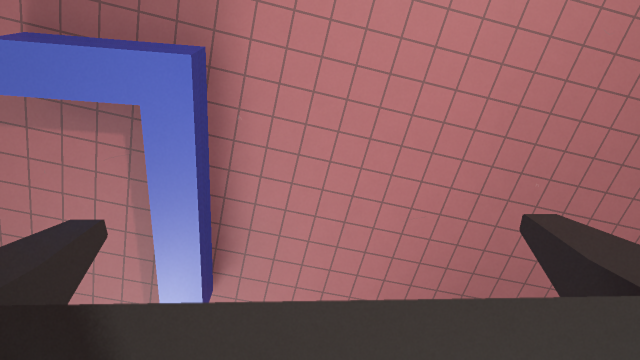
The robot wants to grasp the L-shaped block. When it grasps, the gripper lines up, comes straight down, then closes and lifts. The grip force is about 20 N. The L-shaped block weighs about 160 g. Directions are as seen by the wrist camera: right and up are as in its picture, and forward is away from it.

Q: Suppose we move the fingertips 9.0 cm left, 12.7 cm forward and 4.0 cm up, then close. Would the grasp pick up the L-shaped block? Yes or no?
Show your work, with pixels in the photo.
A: Open fingertips: (59, 128) and (246, 126)
Their height above the table: 1.0 cm
Way in: clear.
The fingers overlap it by 1.9 cm from their tips.
Width at the pads: 2.5 cm
Once gripped, the pads press on it head-on.
Weight: about 160 g
Center of mass: (154, 160), 2.3 cm horizontally from the middle of where it's gripped
The pads can hold that.
Answer: Yes

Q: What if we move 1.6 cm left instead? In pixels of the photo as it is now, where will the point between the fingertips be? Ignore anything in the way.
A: (248, 224)

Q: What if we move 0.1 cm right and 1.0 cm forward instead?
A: (318, 220)
